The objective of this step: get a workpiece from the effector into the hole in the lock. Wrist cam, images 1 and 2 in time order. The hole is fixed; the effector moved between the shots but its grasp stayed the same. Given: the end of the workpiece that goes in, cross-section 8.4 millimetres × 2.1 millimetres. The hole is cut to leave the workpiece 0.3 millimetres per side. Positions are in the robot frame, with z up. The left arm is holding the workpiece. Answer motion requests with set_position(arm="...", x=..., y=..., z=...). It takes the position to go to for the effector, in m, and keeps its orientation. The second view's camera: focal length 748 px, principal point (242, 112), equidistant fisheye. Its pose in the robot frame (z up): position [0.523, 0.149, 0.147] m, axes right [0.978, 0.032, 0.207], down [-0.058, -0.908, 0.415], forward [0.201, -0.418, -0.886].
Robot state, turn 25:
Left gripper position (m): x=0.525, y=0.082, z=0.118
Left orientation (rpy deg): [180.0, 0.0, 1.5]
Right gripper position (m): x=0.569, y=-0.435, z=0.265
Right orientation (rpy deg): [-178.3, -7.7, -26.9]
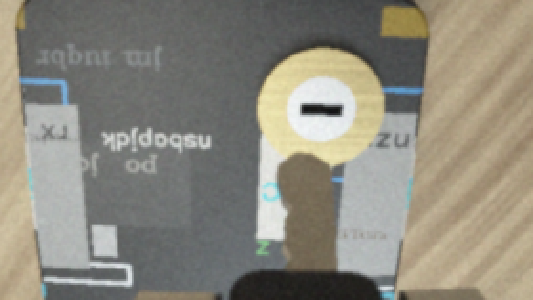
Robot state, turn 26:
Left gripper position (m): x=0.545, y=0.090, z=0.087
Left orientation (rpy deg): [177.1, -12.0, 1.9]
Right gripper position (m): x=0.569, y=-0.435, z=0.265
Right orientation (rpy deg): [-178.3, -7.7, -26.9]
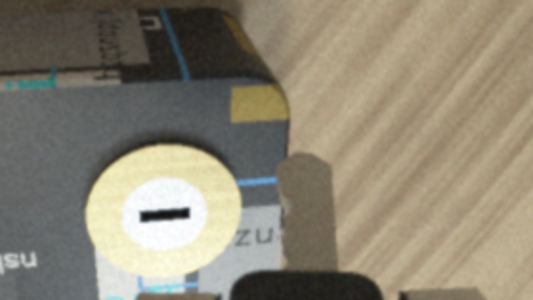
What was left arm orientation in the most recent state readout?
[177.1, -12.0, 1.9]
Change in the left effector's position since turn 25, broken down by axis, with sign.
x=0.020, y=0.008, z=-0.031
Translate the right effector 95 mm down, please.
set_position(arm="right", x=0.569, y=-0.435, z=0.170)
